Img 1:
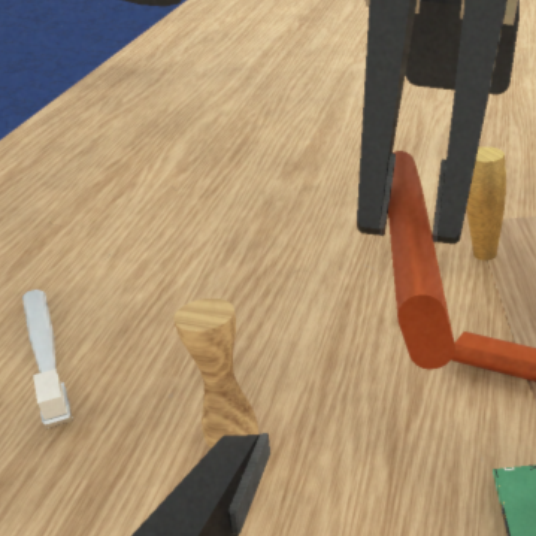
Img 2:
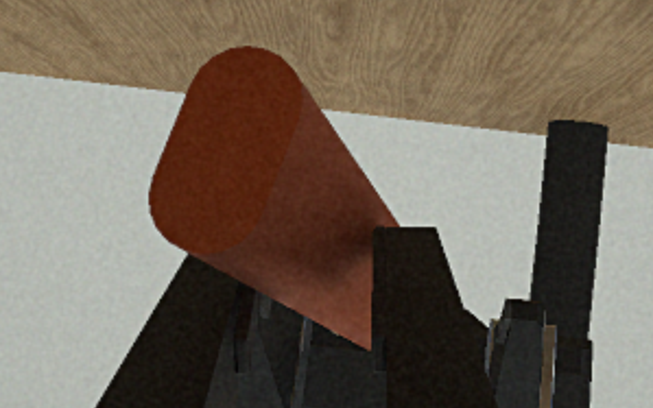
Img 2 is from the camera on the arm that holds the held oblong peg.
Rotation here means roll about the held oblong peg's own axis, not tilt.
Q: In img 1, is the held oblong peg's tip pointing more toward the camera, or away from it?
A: toward

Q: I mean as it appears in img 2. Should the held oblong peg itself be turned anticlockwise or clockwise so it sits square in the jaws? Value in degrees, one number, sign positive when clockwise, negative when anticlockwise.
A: -21

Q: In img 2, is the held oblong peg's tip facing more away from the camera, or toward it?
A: away

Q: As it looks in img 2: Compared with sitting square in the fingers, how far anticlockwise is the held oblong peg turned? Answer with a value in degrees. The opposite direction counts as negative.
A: -21

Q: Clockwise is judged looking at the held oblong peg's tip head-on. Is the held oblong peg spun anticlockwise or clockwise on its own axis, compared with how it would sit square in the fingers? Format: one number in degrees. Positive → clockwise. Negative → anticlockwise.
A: -21

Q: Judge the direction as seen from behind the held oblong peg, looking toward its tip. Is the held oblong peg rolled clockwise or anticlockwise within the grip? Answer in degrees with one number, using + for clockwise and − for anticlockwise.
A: 21
